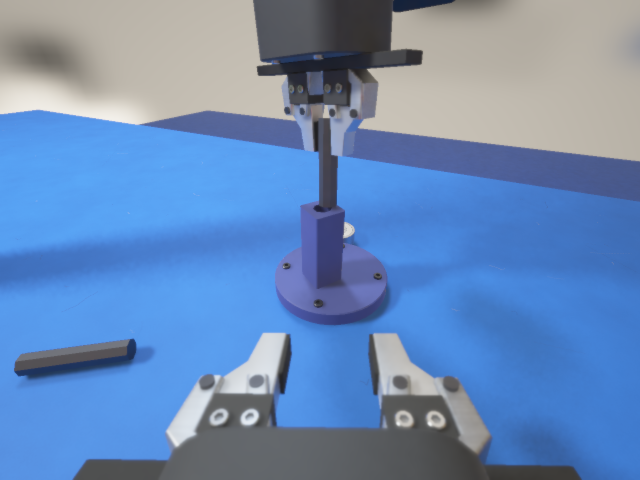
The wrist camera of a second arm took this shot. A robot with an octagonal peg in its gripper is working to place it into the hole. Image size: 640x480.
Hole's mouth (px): (322, 208)
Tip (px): (327, 204)
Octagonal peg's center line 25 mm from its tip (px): (328, 168)
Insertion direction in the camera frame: [-0.02, 0.86, 0.51]
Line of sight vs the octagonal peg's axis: 73 deg
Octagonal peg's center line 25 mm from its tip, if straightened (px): (328, 169)
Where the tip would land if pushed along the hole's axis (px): (327, 206)

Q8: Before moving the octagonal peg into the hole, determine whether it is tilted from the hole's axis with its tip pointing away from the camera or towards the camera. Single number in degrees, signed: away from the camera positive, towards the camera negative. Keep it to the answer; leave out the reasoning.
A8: -9

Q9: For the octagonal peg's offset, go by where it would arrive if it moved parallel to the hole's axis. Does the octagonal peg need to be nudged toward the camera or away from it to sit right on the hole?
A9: Toward it

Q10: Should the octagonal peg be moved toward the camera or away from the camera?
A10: toward the camera

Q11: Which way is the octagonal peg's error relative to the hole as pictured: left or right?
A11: Right

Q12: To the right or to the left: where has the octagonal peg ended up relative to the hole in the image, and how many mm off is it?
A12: To the right, 3.7 mm
